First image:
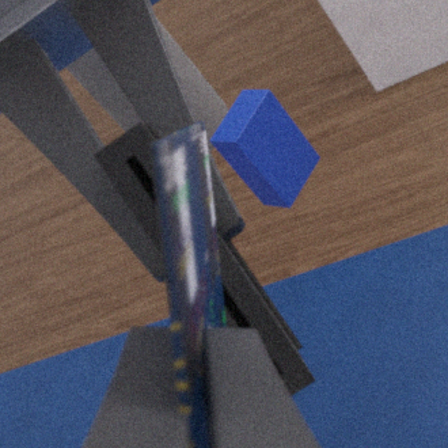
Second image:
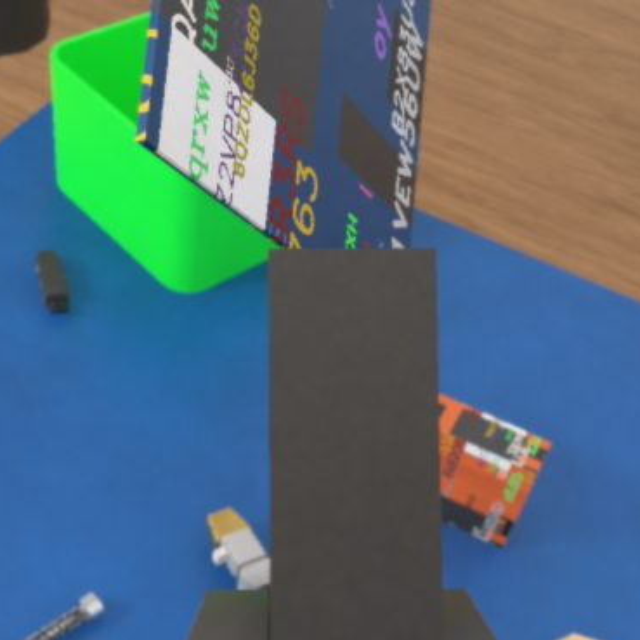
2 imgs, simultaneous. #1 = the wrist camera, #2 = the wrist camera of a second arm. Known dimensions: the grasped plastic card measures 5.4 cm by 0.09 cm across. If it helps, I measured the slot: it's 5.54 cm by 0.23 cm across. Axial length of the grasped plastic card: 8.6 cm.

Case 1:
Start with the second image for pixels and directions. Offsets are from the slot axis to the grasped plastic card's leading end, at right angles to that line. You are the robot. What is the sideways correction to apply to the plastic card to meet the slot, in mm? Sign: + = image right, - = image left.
+3 mm
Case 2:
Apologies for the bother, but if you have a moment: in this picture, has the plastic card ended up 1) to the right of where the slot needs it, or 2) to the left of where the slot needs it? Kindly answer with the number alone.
2
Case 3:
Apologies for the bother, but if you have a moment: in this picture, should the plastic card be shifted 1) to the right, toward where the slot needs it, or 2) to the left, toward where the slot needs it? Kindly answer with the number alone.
1
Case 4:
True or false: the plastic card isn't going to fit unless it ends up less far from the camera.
False
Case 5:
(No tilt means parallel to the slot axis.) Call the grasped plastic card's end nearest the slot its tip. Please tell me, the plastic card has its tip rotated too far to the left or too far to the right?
Too far to the left.
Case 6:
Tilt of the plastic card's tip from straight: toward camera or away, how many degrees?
Toward, 1.6°
